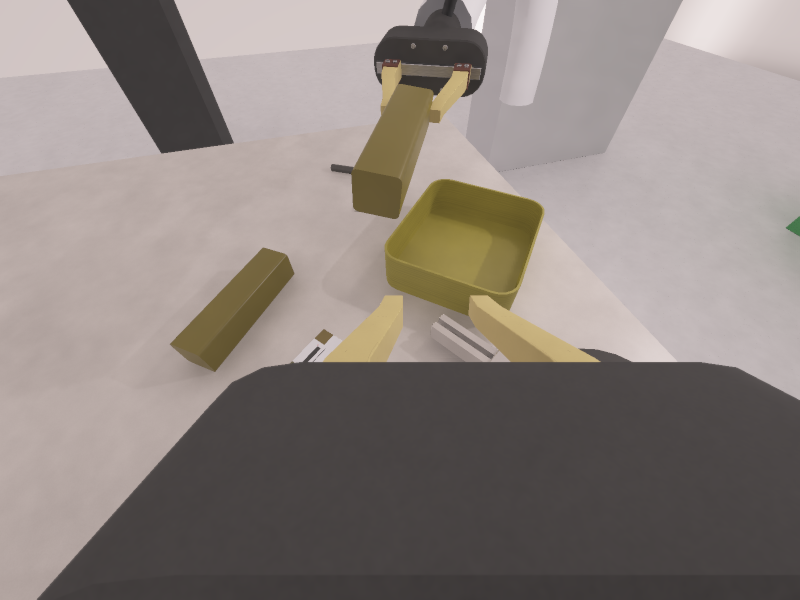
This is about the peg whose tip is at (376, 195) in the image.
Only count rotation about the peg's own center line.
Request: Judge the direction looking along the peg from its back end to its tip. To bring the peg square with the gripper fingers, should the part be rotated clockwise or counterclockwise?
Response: Clockwise
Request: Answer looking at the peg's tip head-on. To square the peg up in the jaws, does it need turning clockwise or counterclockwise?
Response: Counterclockwise
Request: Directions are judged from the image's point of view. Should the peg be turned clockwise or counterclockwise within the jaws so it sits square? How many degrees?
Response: 6° counterclockwise
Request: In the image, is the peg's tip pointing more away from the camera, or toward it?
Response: Toward
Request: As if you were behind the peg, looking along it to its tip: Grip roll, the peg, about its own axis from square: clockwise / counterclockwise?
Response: Counterclockwise
